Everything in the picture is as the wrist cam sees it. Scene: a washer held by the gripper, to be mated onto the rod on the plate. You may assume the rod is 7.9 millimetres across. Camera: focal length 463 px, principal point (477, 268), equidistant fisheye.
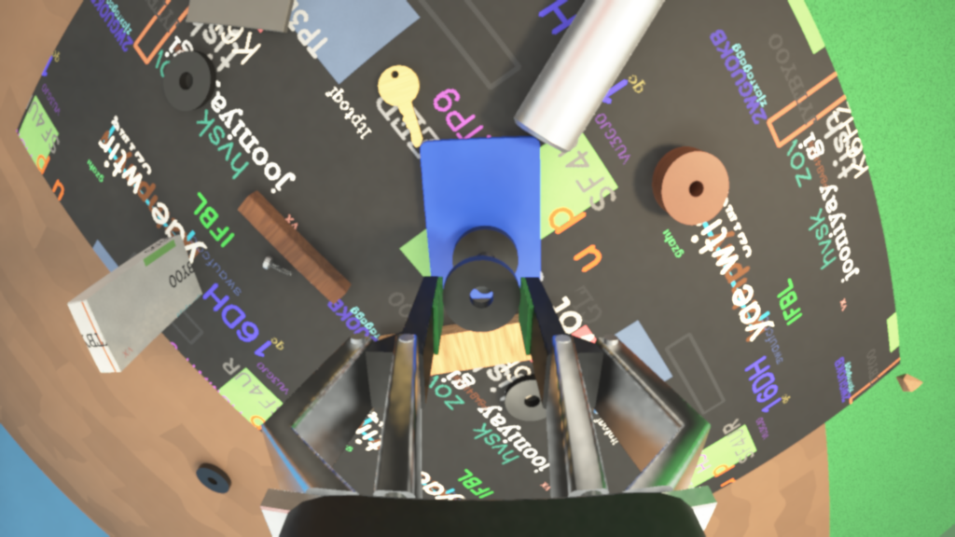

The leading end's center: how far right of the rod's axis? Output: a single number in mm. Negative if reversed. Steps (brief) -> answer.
Leading end at (481, 291), rod at (484, 286)
Gap along the axis ≈ 3.7 mm
Pushed straight on, it lands at (481, 287)
Its miss has a component of 3.3 px left
Scale that way ≈ 2.28 px/mm
Offset = 3.3 / 2.28 = 1.4 mm
=> -1.4
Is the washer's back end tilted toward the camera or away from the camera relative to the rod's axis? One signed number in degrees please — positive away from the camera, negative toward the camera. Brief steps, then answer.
If it were straight, the washer would be seen about 27° from end-on
It's seen about 22° from end-on
Its back end leans 27 - 22 = 5° toward the camera, so its leading end points away from the camera
=> -5
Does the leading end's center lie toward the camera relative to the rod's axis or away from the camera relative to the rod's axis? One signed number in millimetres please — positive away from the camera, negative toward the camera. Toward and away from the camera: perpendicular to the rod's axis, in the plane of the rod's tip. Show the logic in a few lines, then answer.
Leading end at (481, 291), rod at (484, 286)
Gap along the axis ≈ 3.7 mm
Pushed straight on, it lands at (481, 287)
Its miss has a component of 1.9 px away from the camera
Scale that way ≈ 2.05 px/mm
Offset = 1.9 / 2.05 = 0.9 mm
=> 0.9
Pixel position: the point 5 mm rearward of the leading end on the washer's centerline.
(481, 296)
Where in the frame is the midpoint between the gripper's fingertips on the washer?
(481, 298)
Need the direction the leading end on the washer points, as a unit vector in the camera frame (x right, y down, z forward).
[-0.01, -0.33, 0.94]
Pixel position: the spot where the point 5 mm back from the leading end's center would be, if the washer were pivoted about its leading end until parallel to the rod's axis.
(481, 297)
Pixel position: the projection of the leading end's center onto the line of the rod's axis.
(484, 289)
